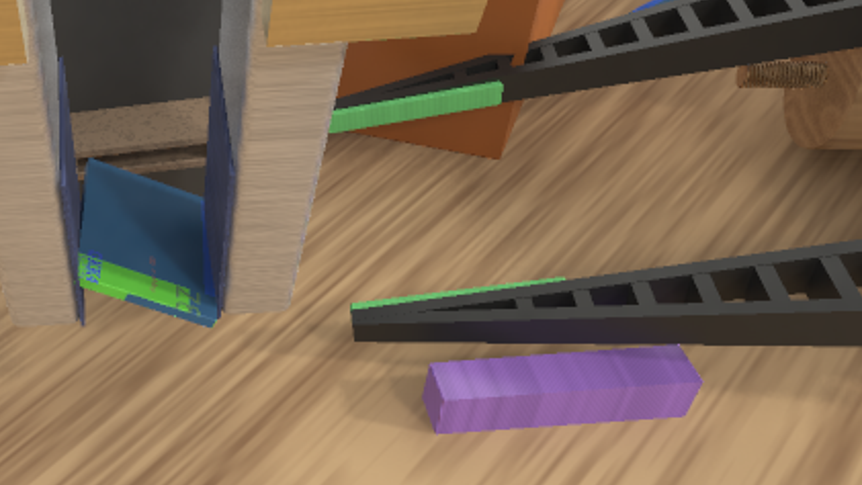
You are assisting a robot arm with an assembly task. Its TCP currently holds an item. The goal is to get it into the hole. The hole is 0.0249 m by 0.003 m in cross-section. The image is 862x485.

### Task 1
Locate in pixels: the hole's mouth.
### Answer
(144, 158)

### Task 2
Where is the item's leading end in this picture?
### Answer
(149, 183)

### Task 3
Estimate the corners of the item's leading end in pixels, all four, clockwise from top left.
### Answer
(89, 157), (211, 200), (207, 208), (85, 166)

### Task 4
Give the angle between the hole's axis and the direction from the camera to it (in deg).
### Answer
34

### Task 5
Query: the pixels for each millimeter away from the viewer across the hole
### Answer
4.6

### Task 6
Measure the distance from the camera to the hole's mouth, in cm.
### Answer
17.4 cm

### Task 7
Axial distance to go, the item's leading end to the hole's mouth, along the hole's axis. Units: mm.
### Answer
4 mm

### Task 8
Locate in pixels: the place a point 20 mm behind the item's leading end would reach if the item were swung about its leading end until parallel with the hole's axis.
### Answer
(162, 251)

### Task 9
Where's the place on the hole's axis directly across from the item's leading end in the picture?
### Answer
(146, 170)

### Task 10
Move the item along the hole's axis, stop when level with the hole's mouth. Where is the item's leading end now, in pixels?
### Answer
(147, 171)

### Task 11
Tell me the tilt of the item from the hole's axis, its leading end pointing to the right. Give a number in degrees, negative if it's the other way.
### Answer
7

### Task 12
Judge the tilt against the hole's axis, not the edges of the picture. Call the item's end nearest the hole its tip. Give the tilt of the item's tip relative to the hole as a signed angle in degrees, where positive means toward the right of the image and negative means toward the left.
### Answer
+7°

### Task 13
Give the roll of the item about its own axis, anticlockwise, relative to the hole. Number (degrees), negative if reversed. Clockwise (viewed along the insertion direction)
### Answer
-26

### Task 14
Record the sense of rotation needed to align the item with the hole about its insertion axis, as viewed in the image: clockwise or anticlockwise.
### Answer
anticlockwise

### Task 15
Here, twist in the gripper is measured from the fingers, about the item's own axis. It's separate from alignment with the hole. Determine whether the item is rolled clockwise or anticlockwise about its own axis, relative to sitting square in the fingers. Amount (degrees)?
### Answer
25 degrees clockwise

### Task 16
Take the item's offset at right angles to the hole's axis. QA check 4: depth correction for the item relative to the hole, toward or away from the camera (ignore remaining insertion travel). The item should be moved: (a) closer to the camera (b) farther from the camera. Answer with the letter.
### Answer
a

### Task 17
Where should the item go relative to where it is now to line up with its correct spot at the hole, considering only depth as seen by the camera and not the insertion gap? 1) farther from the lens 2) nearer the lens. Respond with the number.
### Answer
2
